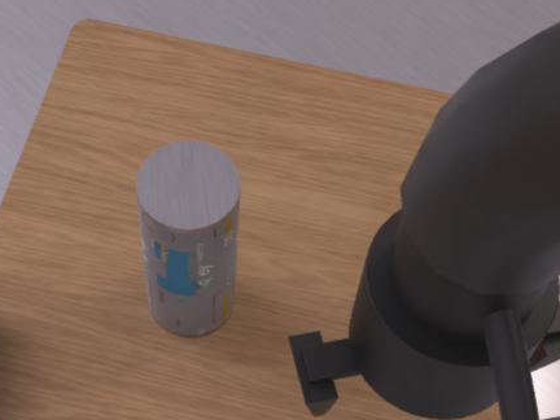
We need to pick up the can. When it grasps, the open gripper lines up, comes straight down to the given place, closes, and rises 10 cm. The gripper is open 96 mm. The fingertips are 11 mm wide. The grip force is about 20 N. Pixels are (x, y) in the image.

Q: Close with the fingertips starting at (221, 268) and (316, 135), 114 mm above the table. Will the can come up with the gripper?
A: No
